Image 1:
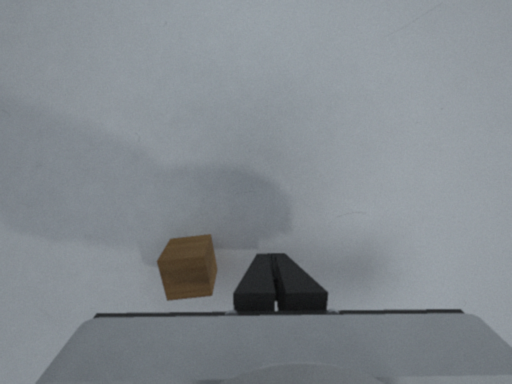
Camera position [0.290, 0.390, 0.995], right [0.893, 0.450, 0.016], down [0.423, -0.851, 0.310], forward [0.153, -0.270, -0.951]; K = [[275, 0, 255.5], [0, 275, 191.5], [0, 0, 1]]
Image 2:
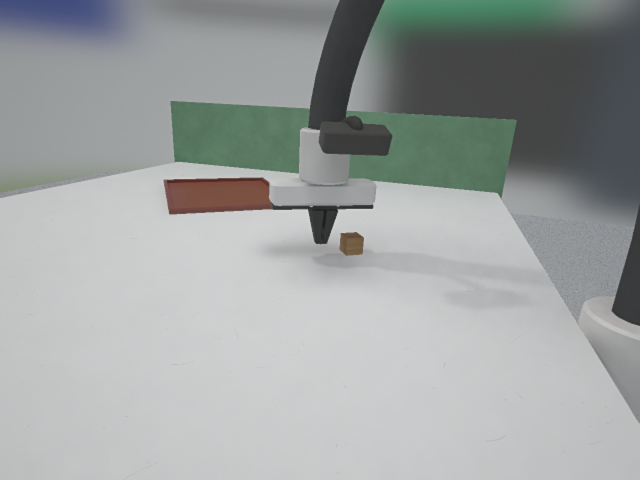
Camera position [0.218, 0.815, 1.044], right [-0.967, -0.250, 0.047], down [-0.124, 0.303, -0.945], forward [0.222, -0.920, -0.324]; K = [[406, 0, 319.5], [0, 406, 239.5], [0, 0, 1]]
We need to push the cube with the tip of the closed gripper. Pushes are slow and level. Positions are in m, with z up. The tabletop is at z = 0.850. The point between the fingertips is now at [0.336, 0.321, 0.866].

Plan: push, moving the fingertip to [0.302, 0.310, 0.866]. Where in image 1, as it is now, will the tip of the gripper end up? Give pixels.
[202, 254]

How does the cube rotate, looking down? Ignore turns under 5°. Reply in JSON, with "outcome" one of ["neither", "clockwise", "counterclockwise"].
{"outcome": "counterclockwise"}

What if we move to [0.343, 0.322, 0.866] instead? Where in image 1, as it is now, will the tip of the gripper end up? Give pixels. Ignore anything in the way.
[282, 266]
